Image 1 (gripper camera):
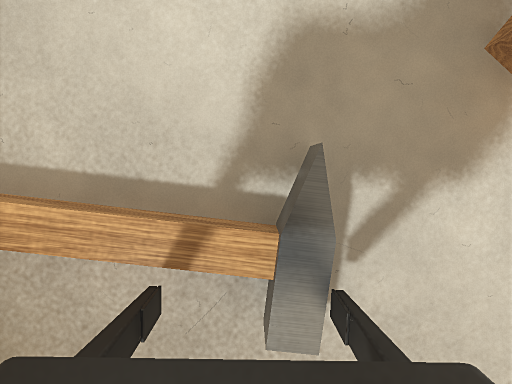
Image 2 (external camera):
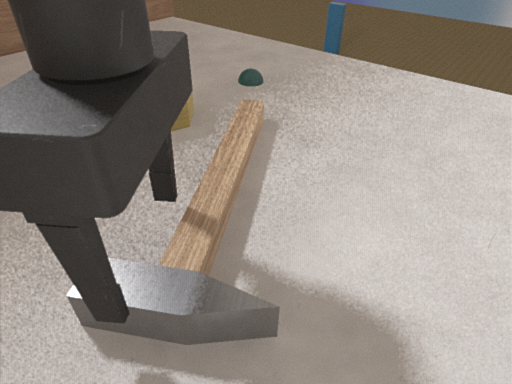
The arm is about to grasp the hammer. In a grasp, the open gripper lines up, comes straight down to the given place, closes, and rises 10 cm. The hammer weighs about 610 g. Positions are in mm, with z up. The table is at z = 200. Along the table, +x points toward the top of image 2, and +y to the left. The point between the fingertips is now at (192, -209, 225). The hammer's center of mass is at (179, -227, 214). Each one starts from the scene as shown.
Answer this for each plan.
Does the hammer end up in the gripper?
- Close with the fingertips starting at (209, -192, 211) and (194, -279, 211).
Yes.
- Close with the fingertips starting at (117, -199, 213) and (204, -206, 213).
Yes.
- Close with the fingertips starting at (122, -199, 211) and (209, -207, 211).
Yes.
